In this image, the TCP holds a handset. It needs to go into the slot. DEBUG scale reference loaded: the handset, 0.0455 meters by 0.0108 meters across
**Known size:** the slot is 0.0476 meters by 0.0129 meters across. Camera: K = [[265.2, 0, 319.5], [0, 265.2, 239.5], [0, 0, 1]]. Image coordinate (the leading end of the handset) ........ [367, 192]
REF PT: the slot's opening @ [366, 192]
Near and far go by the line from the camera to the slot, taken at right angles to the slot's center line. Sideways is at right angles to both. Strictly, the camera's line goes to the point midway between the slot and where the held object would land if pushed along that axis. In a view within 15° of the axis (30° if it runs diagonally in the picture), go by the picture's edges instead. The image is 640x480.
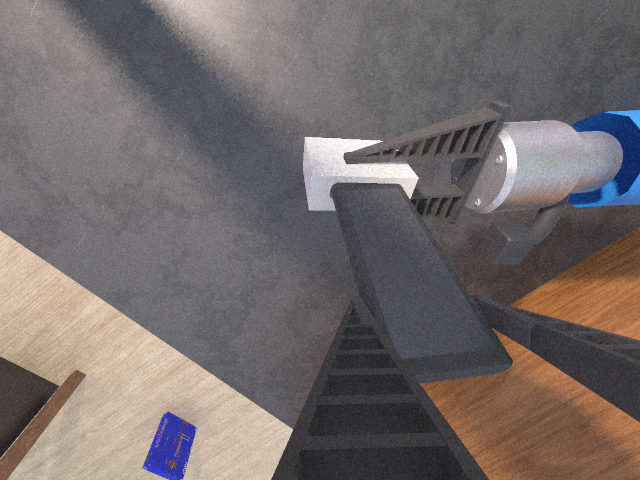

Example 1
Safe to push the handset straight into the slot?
Not yet. Roll the handset 5° clockwise, as seen from its tail end. Then slide it straight in.
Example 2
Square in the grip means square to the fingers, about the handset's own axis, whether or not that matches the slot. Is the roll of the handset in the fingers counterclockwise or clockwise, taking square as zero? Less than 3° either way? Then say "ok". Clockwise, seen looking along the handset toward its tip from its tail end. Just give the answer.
ok
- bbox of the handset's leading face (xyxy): [333, 185, 400, 199]
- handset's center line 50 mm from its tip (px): [391, 246]
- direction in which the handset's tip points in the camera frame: [-0.12, -0.68, 0.72]
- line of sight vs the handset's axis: 37°
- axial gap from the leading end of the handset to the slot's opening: 0.2 mm
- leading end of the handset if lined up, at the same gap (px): [366, 192]
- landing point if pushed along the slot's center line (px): [367, 192]
